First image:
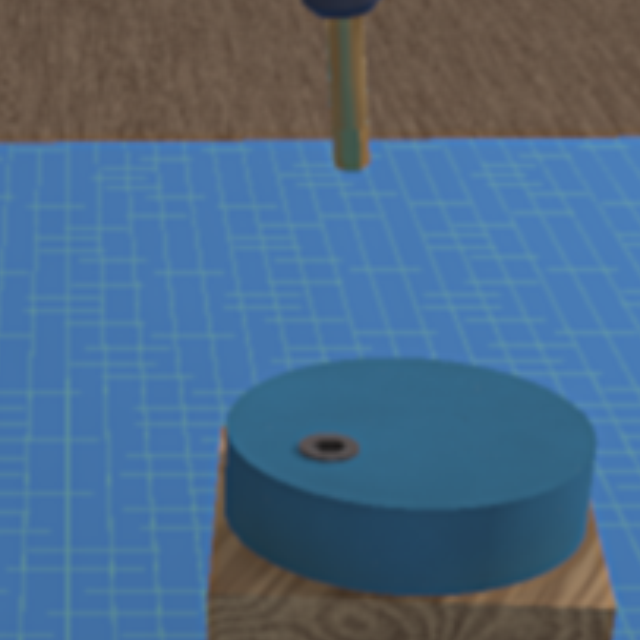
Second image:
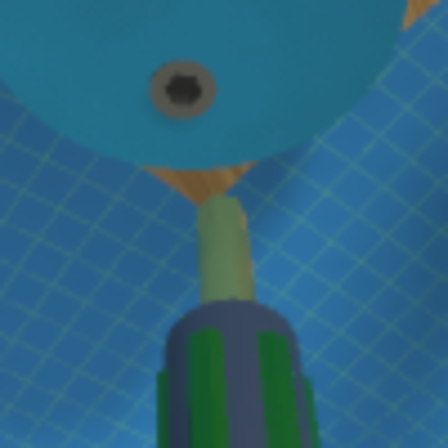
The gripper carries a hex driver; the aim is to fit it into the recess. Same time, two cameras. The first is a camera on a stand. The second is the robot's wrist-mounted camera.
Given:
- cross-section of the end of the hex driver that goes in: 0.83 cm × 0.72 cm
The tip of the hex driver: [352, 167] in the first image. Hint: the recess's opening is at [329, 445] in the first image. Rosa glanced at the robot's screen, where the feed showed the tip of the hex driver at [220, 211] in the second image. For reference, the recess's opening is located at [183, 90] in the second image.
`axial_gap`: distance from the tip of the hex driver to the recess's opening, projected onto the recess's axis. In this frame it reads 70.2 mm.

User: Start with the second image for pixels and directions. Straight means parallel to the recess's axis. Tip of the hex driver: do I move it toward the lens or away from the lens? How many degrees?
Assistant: Away from the lens, 5°
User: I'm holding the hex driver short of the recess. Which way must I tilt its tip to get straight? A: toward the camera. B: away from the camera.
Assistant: B
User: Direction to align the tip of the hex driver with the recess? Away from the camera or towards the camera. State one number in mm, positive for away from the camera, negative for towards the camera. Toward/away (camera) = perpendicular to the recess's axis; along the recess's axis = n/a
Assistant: 0.1
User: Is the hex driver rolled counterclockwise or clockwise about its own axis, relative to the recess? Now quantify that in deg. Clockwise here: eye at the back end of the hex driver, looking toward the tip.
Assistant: Unclear from this view: probably between 19° clockwise and 13° counterclockwise. I'd look again from closer, or from another side.
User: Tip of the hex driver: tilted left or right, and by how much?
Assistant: Right by 4°
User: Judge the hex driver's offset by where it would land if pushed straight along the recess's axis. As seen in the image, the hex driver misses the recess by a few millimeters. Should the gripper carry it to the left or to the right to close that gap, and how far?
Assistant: To the left, 1.9 mm
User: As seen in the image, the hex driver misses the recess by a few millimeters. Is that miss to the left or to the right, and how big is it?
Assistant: To the right, 1.9 mm
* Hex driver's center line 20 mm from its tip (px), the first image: [347, 80]
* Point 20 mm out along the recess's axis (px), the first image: [333, 369]
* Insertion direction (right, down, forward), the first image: [0.01, 0.86, 0.51]
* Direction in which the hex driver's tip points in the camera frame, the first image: [0.12, 0.84, 0.52]
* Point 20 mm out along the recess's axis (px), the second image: [189, 118]
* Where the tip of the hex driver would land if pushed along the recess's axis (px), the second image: [191, 88]
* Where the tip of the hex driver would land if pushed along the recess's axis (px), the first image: [335, 447]
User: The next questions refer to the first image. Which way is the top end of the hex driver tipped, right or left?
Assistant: It's tipped left.
